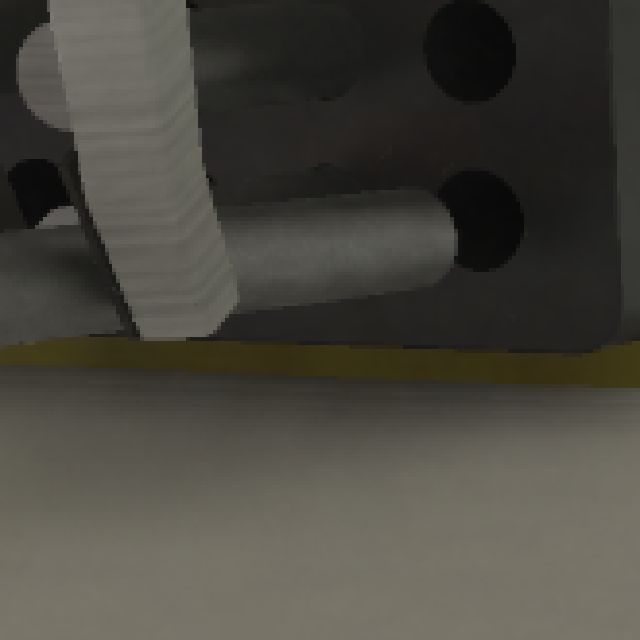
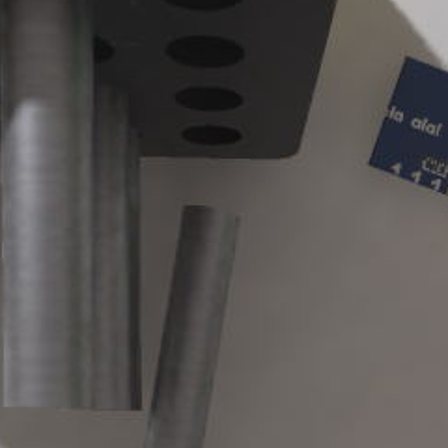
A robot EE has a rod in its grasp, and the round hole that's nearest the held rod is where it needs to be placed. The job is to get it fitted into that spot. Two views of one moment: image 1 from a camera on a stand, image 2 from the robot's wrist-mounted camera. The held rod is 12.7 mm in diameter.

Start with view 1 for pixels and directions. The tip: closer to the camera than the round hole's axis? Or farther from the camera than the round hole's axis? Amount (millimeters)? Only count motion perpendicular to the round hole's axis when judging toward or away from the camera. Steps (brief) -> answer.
View 1: tip at (415,238), round hole at (477,220)
View 2: tip at (211,214), round hole at (211,135)
Let g be the gap along the axis, d the offset away from view 1's camera, and s the offset downward in view 1
s ≈ 0.8 mm
In view 1 it looks 8.1 mm out along the axis: 0.48 g + 0.88 d = 8.1
In view 2 it looks 16.2 mm out along the axis: 0.95 g + 0.06 d + 0.29 s = 16.2
Solving: g = 16.8 mm, d = 0.0 mm
Final answer: 0.0 mm

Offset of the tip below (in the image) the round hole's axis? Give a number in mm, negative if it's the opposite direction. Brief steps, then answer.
Tip at (415,238), round hole at (477,220)
Gap along the axis ≈ 16.7 mm
Pushed straight in, it lands at (478,226)
Its miss has a component of 6.1 px down in the image
Scale that way ≈ 7.79 px/mm
Offset = 6.1 / 7.79 = 0.8 mm
Final answer: 0.8

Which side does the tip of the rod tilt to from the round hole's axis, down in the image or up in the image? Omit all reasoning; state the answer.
Down

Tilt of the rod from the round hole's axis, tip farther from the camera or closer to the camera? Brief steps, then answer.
If it were straight, the rod would be seen about 29° from end-on
It's seen about 38° from end-on
Its rear end leans 38 - 29 = 9° farther from the camera, so its tip points closer to the camera
Final answer: Closer
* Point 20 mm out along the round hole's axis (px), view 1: (402,234)
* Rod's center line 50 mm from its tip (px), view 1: (148,271)
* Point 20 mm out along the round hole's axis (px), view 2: (211,228)
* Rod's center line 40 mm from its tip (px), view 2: (182,394)
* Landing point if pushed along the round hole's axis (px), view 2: (211,136)
